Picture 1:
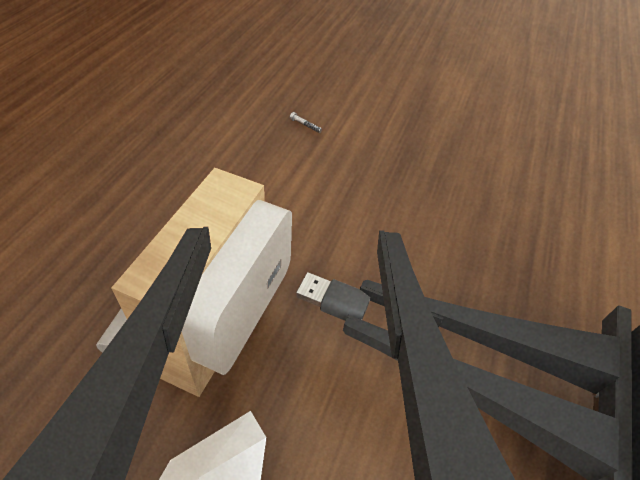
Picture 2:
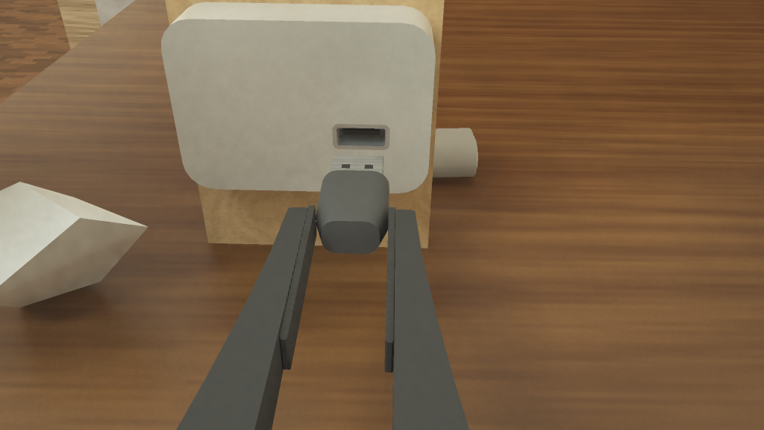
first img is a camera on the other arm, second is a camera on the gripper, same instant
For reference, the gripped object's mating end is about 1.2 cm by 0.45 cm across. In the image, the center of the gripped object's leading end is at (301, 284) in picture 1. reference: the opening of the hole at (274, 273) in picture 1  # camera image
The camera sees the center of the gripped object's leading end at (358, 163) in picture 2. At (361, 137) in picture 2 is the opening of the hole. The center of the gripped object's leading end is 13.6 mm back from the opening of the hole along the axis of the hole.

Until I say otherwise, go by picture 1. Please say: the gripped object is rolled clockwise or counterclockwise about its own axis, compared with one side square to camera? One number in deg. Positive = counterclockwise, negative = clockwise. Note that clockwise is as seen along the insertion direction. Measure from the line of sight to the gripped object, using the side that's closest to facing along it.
-31.6
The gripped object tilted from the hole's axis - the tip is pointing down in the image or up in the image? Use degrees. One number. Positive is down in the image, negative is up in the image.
0.0
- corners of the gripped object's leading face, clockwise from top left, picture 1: (307, 271), (306, 277), (295, 297), (296, 292)
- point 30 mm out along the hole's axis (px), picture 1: (335, 298)
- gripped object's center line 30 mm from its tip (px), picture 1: (364, 309)
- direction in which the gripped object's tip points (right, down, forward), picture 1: [-0.92, -0.34, 0.21]
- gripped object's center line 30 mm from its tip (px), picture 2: (350, 236)
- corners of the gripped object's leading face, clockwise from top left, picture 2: (333, 154), (384, 155), (383, 171), (334, 170)
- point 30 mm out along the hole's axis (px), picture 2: (354, 199)
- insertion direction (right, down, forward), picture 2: [0.02, -0.55, 0.83]
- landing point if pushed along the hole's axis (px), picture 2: (361, 137)
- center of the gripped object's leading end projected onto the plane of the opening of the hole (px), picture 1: (274, 273)
